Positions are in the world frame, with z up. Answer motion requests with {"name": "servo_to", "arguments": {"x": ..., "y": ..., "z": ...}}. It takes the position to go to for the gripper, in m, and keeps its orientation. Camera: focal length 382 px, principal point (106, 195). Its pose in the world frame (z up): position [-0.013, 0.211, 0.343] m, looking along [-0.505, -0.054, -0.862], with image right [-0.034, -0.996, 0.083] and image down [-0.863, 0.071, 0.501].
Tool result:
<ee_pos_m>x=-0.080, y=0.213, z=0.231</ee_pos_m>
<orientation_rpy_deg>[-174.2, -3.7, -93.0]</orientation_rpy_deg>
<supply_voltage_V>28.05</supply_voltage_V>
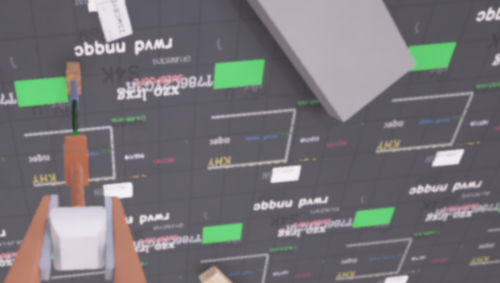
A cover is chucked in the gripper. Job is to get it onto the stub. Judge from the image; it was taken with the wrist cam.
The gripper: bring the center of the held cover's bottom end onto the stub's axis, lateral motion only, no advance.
{"name": "servo_to", "arguments": {"x": -0.085, "y": 0.213, "z": 0.231}}
